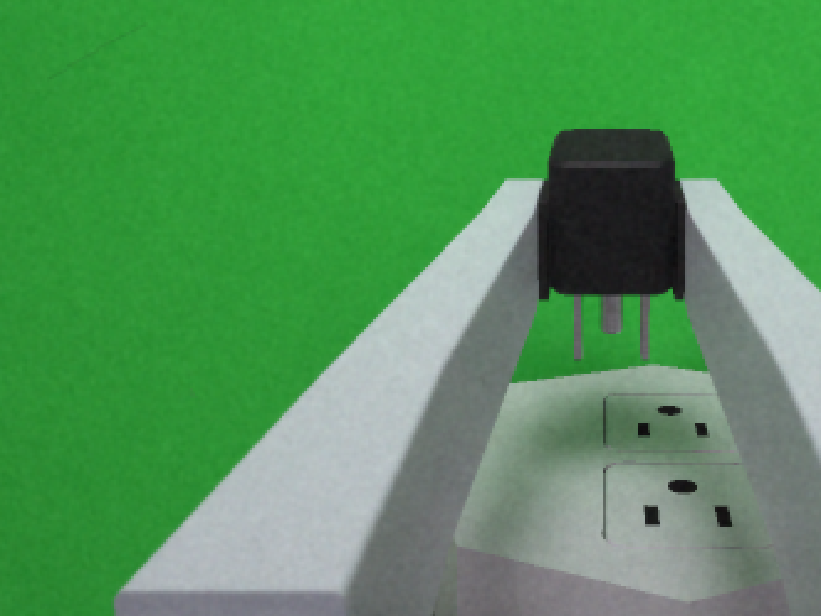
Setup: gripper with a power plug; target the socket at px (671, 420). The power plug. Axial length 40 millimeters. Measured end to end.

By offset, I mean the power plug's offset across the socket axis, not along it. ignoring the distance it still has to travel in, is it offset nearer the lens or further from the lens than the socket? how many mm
nearer the lens, 24.4 mm
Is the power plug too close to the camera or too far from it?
Too close
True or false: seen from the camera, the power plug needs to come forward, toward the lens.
False
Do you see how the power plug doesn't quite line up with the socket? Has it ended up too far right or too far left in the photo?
It's ended up too far left.
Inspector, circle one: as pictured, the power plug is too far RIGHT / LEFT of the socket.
Left
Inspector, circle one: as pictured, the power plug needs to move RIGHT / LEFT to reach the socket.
Right
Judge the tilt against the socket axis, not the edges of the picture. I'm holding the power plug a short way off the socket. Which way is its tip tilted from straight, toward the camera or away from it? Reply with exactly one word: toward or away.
away
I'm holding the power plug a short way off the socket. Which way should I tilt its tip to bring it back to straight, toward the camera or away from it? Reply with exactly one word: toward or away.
toward
